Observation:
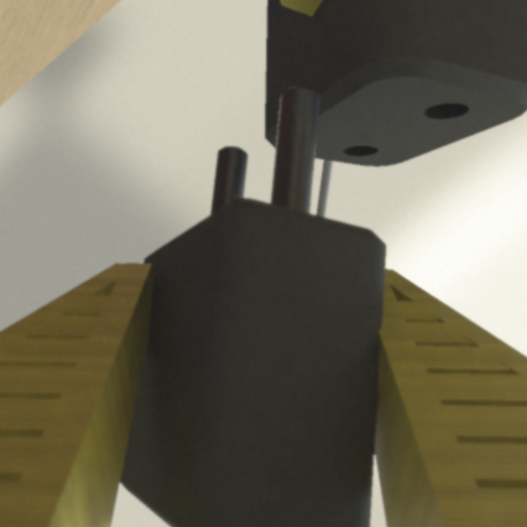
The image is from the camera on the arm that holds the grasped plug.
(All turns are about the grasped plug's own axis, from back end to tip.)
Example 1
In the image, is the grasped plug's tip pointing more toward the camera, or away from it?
Away
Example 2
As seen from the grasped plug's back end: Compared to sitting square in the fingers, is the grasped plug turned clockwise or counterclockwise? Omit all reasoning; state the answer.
Clockwise
